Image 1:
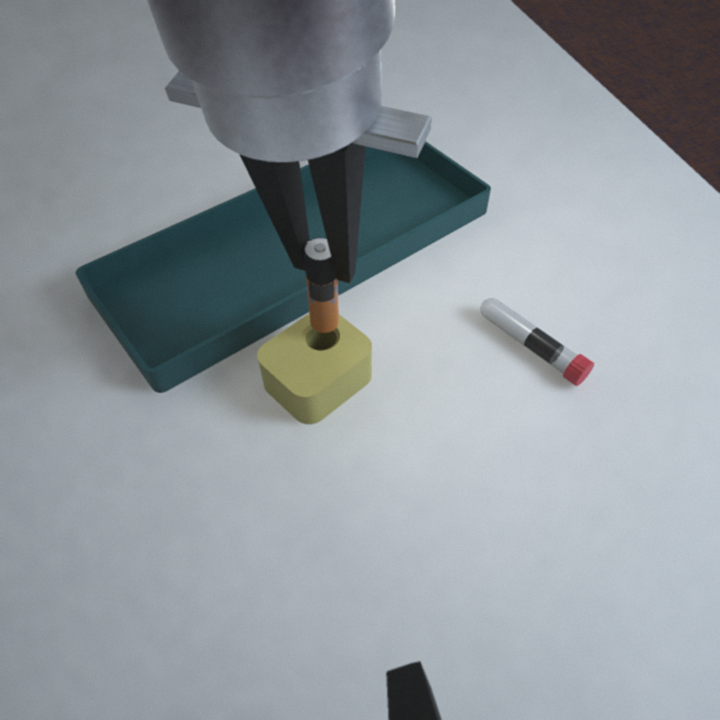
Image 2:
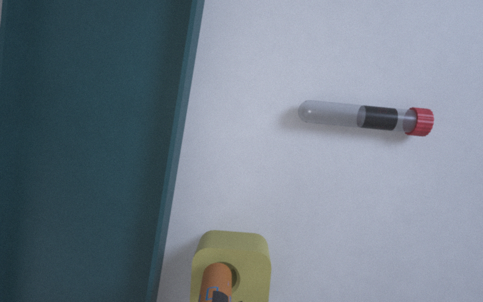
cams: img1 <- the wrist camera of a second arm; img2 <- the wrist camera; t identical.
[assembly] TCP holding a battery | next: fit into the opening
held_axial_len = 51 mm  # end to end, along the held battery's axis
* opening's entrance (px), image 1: [320, 336]
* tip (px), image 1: [324, 321]
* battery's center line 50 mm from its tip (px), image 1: [320, 248]
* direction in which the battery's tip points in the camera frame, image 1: [-0.02, 0.57, 0.82]
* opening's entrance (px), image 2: [221, 279]
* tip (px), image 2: [217, 275]
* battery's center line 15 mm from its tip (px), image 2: [215, 294]
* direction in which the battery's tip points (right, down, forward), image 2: [-0.04, -0.14, 0.99]
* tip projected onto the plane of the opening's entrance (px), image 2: [218, 270]
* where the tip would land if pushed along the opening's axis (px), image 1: [325, 328]

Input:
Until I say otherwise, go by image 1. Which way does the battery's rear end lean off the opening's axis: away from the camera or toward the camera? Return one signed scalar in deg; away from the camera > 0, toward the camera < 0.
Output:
-2.8

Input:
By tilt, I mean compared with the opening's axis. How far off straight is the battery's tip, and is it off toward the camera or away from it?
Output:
2.8°, away from the camera

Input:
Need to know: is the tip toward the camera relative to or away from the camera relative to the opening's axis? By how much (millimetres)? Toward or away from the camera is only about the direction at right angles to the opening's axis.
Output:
away, 4.5 mm

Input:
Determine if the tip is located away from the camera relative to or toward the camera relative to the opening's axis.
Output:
away

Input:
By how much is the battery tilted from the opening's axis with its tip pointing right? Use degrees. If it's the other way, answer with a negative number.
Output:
-0.8

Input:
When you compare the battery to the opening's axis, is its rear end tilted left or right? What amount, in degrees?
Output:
right, 0.8 deg

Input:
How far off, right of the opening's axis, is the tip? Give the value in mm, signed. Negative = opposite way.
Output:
2.5

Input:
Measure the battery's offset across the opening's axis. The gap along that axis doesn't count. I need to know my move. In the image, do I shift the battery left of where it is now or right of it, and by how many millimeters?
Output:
Left of it, 2.5 mm

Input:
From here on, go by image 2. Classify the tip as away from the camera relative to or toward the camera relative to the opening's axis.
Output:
toward

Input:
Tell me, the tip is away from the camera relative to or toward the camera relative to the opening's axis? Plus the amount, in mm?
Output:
toward, 4.5 mm

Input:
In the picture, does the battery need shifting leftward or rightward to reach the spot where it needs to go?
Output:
It needs shifting rightward.

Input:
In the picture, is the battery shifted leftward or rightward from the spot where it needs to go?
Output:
It's shifted leftward.
